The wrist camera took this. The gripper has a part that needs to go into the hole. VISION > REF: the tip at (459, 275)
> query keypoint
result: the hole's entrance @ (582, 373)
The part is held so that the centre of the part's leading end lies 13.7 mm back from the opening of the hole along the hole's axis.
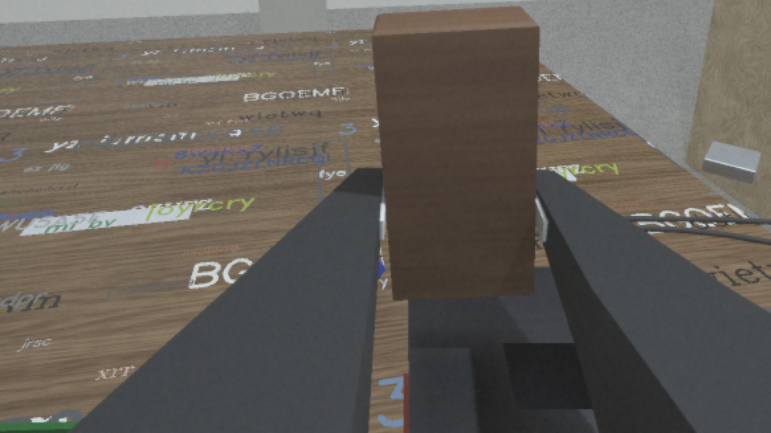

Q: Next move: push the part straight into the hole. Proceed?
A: Not yet. Swing the part's top 3° right, pivoting on its tip. Move the part 26 mm right and 6 mm towards the camera. Then push it straight in.

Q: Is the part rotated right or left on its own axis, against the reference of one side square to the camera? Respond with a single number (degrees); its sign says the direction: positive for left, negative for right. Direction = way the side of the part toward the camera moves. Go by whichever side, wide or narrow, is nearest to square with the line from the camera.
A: -4
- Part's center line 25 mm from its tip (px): (456, 173)
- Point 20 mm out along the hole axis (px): (593, 293)
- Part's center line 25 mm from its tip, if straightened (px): (463, 173)
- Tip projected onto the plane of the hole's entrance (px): (458, 326)
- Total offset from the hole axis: 27 mm
